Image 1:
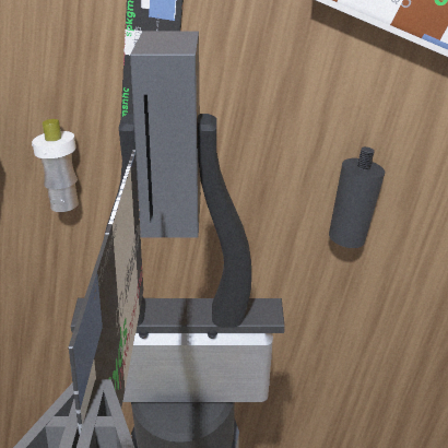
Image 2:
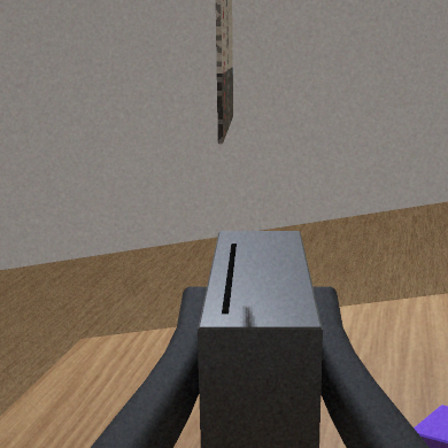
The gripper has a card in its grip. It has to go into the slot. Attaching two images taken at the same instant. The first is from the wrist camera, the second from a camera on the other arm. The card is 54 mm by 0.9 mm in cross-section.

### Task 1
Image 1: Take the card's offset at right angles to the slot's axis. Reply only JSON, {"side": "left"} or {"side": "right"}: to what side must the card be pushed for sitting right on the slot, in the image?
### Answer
{"side": "left"}
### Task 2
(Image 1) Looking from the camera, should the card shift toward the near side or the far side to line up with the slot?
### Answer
Near side
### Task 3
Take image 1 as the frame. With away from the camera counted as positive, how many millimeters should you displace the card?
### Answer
-6.5 mm
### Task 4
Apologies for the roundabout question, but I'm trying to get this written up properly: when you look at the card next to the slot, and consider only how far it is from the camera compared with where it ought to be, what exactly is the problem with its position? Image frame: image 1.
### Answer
It's too far from the camera
